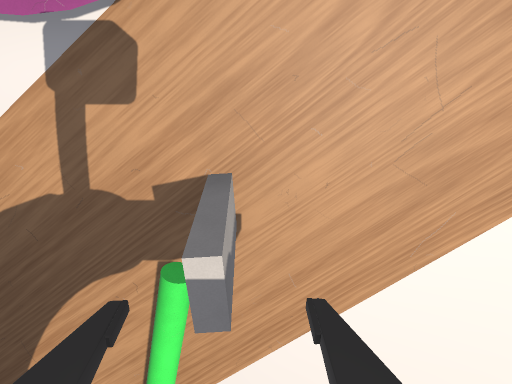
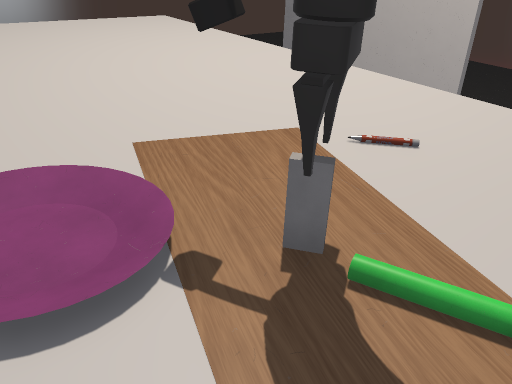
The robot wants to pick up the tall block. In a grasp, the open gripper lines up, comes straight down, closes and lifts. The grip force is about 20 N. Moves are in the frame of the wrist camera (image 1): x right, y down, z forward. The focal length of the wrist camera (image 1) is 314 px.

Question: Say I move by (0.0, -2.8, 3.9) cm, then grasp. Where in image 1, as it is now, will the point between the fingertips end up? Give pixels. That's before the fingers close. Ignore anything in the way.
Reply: (226, 223)

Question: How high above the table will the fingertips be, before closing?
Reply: 4.2 cm

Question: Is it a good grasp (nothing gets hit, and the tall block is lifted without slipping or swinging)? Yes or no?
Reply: Yes
